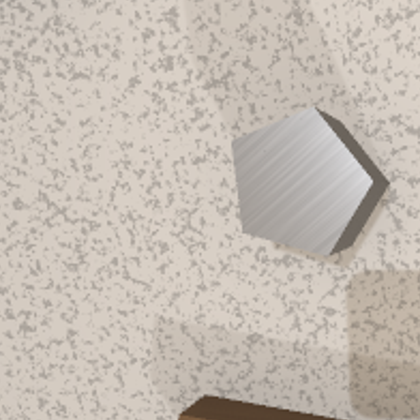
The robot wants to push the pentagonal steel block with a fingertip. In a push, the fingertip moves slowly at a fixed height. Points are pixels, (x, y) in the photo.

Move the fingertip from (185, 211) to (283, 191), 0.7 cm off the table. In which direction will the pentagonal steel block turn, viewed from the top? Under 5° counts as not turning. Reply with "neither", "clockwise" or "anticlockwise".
neither

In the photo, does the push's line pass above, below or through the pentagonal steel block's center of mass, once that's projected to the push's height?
Through it
